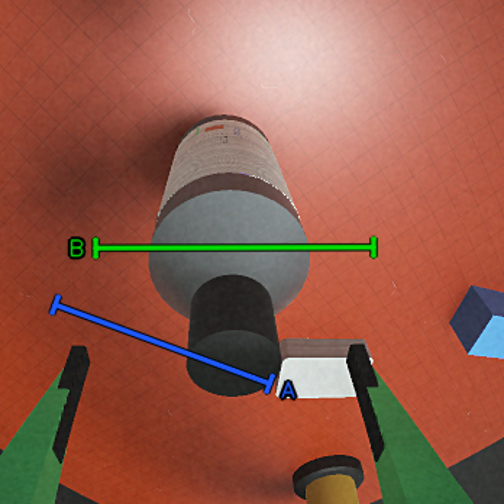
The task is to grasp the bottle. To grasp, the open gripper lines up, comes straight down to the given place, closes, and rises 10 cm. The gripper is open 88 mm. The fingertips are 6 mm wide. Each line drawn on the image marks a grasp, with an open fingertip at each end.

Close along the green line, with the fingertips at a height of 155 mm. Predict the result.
The fingers miss it, and close on air.
